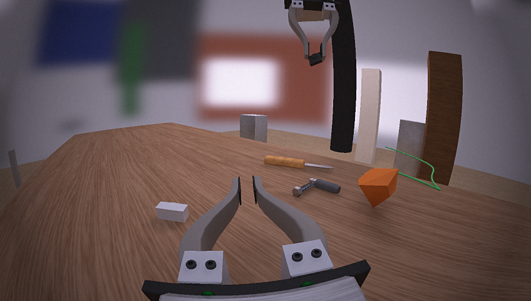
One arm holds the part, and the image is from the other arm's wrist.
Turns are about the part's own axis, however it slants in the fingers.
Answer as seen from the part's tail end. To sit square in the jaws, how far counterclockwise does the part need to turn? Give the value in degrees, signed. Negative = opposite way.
30

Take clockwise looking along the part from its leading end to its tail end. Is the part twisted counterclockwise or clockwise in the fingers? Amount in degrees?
counterclockwise, 30°

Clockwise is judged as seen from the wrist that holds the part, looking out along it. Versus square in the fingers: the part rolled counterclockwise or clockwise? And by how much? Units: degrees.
clockwise, 30°

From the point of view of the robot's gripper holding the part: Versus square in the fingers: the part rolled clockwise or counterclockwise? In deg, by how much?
clockwise, 30°
